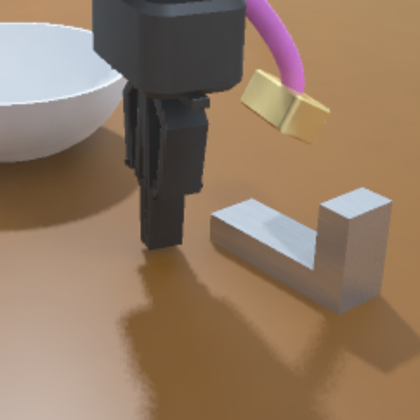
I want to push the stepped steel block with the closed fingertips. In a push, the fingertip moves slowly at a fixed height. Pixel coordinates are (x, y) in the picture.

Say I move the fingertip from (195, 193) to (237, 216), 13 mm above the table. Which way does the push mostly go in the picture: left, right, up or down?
right

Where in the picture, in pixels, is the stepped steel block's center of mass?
(309, 247)

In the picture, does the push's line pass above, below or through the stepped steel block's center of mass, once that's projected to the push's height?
Through it

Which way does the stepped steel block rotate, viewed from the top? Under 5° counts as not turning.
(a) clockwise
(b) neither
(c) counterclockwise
b
